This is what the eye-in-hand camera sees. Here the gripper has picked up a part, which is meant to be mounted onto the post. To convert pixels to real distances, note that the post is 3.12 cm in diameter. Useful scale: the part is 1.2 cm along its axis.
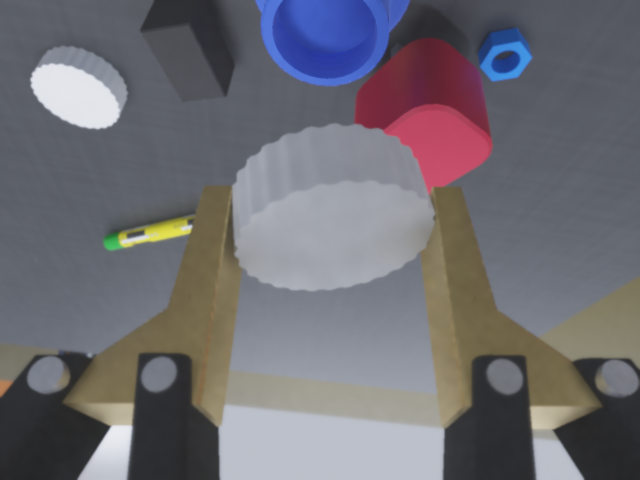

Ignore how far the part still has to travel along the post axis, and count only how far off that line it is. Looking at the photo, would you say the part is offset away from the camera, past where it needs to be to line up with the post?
Yes
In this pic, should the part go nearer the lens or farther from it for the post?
Nearer
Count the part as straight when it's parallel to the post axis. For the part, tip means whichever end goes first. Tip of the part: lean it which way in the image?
Right
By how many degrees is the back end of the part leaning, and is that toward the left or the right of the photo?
12°, toward the right.
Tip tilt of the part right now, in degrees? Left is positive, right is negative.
+12°
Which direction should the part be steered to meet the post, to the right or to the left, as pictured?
It should be steered to the left.
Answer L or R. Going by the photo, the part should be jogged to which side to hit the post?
L
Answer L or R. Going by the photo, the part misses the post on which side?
R
